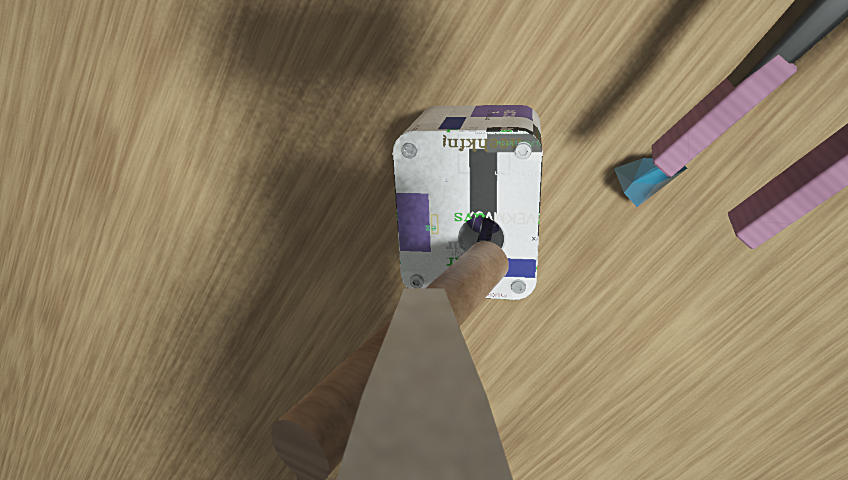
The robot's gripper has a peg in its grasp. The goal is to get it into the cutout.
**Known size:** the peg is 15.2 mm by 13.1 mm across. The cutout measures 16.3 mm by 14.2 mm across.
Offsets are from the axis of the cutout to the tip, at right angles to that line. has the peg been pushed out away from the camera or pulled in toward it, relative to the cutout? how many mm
pushed out away from the camera, 3.3 mm

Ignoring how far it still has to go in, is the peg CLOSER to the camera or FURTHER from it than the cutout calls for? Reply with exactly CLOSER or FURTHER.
FURTHER
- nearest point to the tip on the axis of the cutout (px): (478, 249)
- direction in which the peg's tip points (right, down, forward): [0.49, -0.37, 0.79]
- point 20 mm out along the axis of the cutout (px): (474, 268)

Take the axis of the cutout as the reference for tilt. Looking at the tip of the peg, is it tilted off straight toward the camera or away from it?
Toward
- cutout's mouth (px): (480, 239)

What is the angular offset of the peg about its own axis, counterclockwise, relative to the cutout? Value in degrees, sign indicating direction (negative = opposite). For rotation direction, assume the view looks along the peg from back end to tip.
-2
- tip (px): (488, 261)

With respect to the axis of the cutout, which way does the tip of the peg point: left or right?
right
